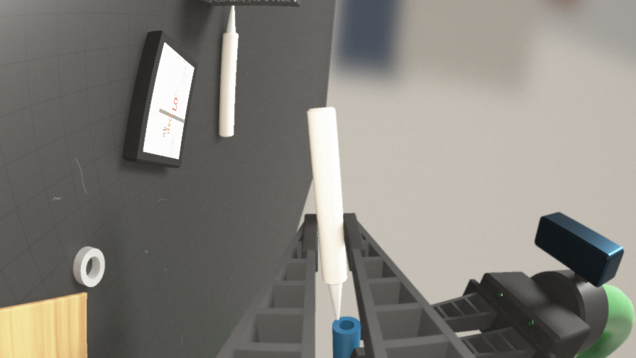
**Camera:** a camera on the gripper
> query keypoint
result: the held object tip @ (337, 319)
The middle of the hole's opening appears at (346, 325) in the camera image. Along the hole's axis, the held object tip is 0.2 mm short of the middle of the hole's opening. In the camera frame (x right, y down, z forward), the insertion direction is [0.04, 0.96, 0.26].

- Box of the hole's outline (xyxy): [338, 320, 354, 329]
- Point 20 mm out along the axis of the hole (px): (346, 291)
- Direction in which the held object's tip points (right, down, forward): [0.08, 0.97, 0.23]
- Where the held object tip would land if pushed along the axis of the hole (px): (337, 319)
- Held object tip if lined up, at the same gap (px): (346, 324)
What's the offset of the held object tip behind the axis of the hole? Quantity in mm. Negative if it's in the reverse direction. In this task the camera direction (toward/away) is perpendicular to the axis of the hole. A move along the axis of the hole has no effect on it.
4
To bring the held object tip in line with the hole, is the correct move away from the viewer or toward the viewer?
Toward
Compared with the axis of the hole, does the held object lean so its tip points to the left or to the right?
Right
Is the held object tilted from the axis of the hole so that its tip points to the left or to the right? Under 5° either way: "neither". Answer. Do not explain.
neither
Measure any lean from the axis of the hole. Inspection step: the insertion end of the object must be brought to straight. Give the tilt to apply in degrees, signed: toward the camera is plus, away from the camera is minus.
-1.7°
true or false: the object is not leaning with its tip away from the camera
true
